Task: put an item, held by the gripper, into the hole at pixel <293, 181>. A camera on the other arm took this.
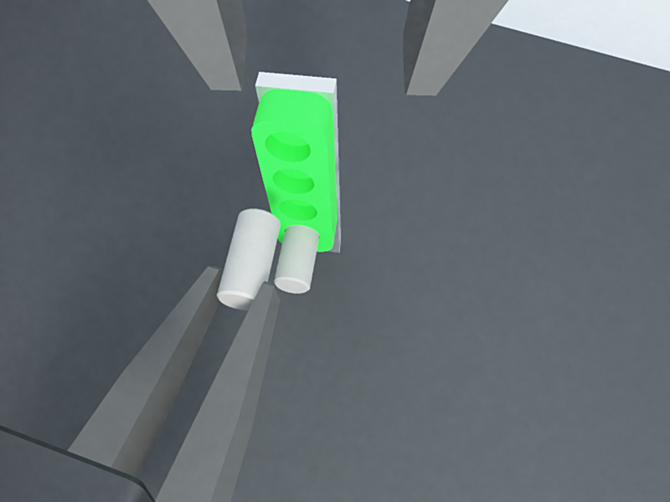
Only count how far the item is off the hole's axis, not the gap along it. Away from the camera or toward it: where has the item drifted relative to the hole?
Away from it
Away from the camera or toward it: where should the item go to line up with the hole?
Toward it
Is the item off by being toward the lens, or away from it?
Away from the lens, 4 mm.
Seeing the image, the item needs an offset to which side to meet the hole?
The right
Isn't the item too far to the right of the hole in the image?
No
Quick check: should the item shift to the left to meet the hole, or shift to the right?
It should shift to the right.
